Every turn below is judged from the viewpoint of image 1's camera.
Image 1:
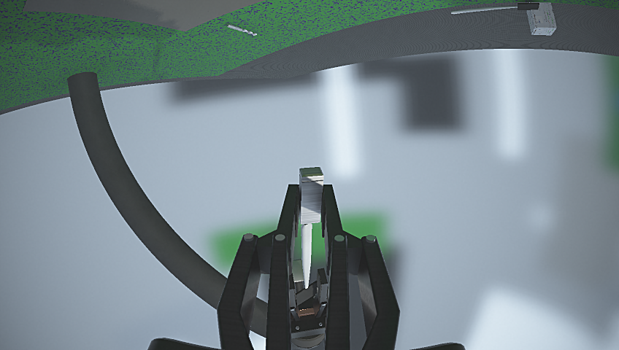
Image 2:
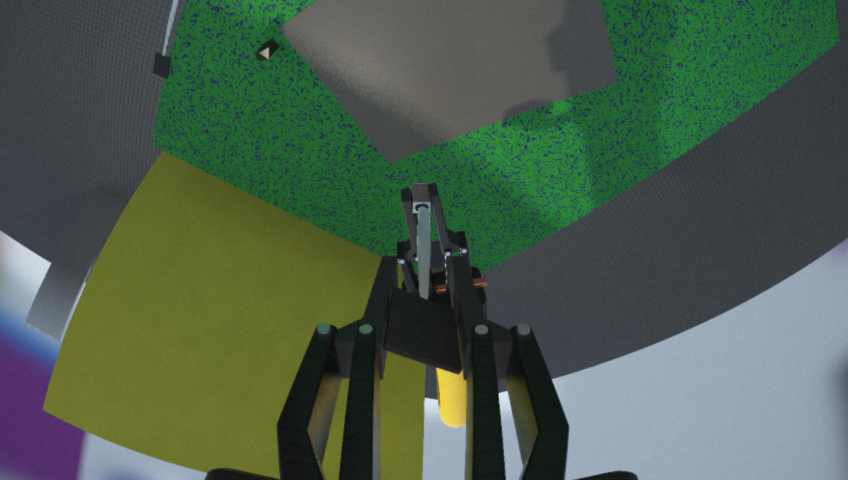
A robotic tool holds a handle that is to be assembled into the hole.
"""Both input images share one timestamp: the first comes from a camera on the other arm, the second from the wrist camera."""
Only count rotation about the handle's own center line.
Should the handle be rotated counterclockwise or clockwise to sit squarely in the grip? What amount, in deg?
clockwise, 25°

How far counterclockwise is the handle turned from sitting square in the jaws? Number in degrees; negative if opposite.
25
